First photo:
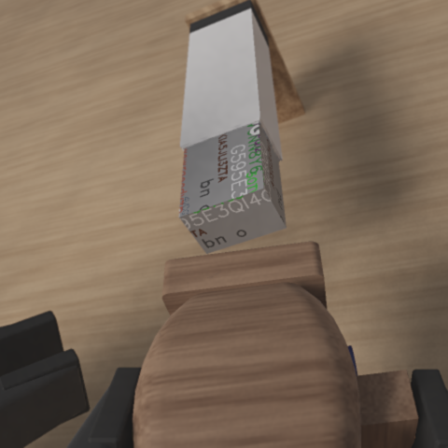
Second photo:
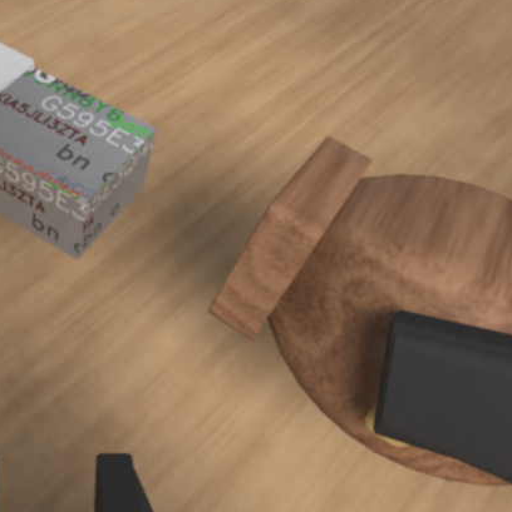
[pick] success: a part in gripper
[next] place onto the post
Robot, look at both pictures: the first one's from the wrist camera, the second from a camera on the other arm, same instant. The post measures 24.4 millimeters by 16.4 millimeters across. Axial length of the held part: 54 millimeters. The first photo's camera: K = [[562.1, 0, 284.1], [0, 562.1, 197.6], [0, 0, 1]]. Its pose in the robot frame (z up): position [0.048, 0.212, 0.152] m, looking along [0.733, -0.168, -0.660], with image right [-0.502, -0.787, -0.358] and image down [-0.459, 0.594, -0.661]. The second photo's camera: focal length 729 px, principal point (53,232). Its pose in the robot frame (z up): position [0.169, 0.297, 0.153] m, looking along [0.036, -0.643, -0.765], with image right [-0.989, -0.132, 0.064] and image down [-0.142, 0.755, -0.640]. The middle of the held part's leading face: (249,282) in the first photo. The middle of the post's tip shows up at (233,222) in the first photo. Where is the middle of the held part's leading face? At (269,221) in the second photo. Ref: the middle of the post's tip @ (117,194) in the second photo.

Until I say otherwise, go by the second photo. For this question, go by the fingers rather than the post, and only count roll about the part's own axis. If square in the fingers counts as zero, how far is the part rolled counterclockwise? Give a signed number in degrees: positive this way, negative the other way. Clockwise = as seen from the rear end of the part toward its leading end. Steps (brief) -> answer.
Across its leading end, its midline runs from (239,271) to (302,164)
Square in the fingers, that would run from (236,274) to (305,161)
So it's rolled about 7° counterclockwise
So: 7
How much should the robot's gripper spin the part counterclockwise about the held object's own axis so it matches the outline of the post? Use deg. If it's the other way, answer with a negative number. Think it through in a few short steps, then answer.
Across its leading end, its midline runs from (239,271) to (302,164)
Matched to the post, that would run from (246,262) to (295,173)
So it's rolled about 15° clockwise
So: 15
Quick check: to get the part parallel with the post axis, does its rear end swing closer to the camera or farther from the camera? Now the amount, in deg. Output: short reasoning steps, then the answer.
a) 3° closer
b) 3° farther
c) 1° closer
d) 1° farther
If it were straight, the part would be seen about 85° from end-on
It's seen about 86° from end-on
Its rear end leans 86 - 85 = 1° farther from the camera, so its leading end points closer to the camera
So: c
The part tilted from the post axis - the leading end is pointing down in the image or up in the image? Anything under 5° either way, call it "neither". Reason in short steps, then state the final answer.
Leading end at (269,221)
20 mm back along its center line: (374,283)
If it were straight, that would be at (378,277)
The difference has a component of 7.3 px down in the image
At about 6.03 px/mm, that's 7.3 / 6.03 = 1.2 mm
Its rear end leans asin(1.2 / 20) = 3° that way, so its leading end points up in the image
So: neither
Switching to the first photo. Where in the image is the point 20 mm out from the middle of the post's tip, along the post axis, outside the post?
(235,281)
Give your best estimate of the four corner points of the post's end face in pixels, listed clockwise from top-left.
(178,217), (263,188), (286,228), (206,254)
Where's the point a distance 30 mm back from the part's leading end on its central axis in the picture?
(255,414)
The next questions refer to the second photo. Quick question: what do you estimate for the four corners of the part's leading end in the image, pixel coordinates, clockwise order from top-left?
(330,132), (268,234), (204,315), (269,203)
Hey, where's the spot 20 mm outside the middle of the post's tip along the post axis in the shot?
(211,244)
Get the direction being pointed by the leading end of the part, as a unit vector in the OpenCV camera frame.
[-0.80, -0.53, 0.30]
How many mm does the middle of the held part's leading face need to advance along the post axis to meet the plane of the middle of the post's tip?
26.9 mm
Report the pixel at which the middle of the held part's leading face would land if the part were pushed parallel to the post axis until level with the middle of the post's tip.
(138,154)
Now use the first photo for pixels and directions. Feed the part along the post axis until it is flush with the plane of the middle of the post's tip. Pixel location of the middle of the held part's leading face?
(245,201)
